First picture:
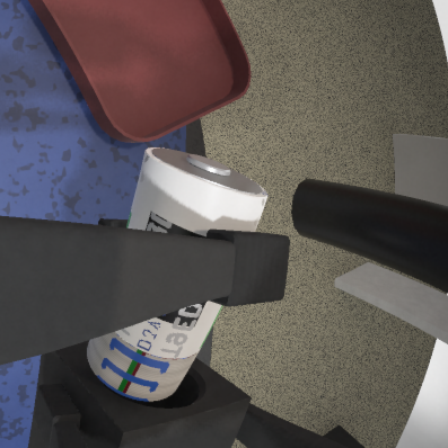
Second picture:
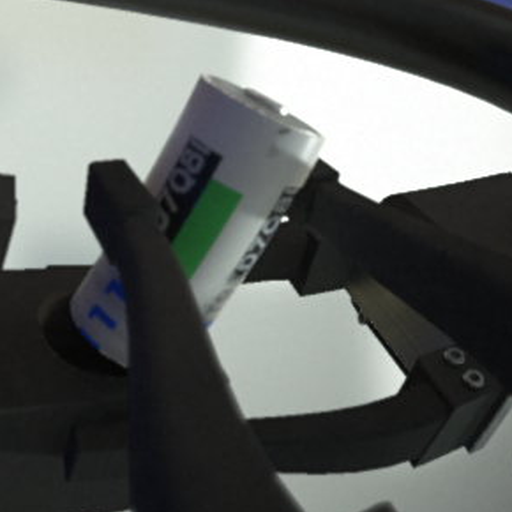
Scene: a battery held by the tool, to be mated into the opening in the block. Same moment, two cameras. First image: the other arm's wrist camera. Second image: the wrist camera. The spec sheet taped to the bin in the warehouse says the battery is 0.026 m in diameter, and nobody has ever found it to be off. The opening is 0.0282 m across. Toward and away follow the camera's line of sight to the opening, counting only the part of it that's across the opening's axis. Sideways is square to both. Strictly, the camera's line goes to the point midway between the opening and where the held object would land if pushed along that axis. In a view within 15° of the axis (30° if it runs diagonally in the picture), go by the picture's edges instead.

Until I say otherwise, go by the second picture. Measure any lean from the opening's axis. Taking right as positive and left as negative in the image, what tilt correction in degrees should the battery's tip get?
15°
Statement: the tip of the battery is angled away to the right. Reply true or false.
false
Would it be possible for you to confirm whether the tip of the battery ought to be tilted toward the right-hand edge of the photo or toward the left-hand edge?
It ought to be tilted toward the right-hand edge.
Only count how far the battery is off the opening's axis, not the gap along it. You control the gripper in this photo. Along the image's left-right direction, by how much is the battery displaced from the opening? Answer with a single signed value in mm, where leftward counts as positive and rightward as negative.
-4 mm
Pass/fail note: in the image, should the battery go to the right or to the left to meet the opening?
To the left
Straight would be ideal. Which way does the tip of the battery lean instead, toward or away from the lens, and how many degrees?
Toward the lens, 9°
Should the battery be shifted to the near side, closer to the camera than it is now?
No
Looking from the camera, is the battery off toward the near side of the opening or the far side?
Near side
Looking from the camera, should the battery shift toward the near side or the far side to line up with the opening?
Far side
